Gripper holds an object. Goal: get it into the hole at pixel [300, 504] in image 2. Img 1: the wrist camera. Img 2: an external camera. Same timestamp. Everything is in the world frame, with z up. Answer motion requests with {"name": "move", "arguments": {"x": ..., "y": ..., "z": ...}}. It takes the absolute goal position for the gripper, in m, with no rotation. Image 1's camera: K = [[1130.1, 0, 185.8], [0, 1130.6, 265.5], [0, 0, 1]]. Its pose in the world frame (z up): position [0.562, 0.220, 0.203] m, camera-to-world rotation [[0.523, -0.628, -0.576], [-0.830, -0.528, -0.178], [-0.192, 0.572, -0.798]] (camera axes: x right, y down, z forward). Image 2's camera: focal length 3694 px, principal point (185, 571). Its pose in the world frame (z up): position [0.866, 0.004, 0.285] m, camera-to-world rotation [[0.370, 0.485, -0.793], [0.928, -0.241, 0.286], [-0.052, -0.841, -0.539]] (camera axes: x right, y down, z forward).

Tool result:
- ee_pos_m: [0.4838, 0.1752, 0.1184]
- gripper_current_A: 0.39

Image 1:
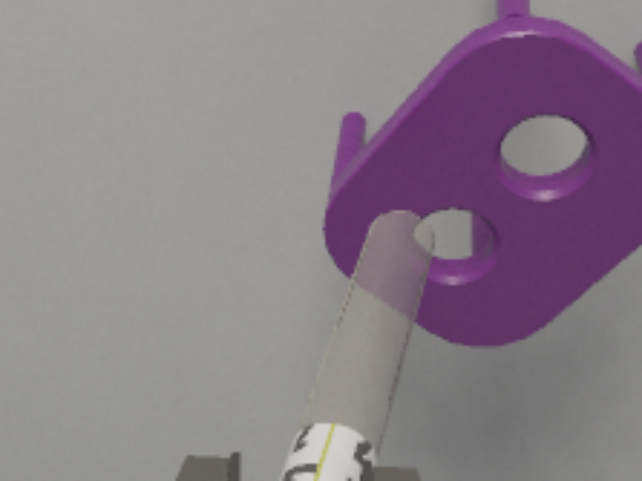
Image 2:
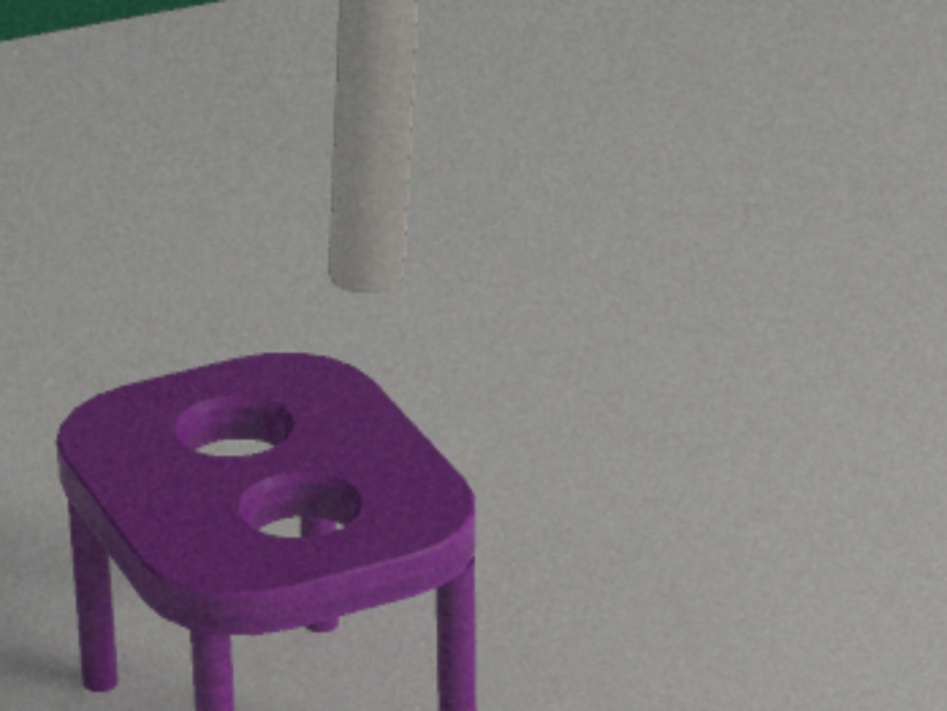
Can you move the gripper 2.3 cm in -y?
{"name": "move", "arguments": {"x": 0.4838, "y": 0.1522, "z": 0.1184}}
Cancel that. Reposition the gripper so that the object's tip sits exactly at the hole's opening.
{"name": "move", "arguments": {"x": 0.4976, "y": 0.1595, "z": 0.0972}}
